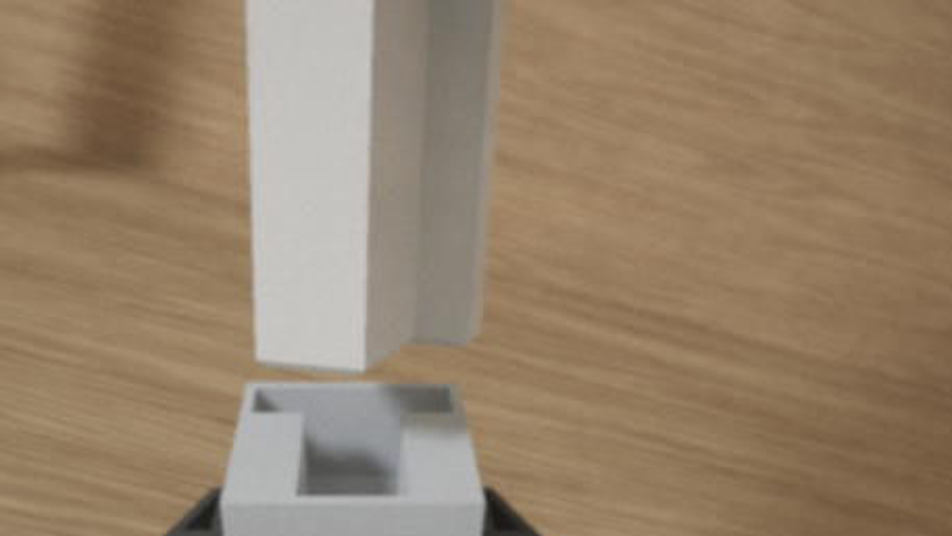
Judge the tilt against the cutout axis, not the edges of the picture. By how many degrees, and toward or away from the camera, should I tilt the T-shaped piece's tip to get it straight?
13 degrees, away from the camera.
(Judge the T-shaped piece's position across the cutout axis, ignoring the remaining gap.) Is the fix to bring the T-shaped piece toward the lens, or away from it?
Toward the lens, 3.8 mm.
